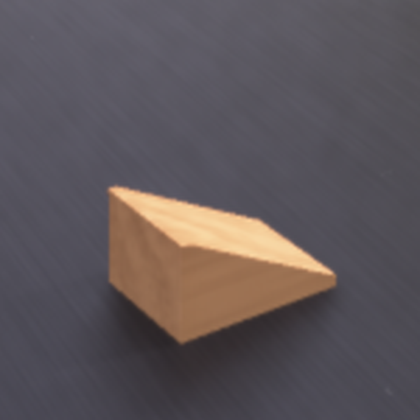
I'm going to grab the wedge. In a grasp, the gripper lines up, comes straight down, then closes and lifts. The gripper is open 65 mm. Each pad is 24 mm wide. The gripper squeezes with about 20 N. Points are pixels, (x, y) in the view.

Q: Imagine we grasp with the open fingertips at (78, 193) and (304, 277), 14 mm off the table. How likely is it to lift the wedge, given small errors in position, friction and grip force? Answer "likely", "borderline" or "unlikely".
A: borderline
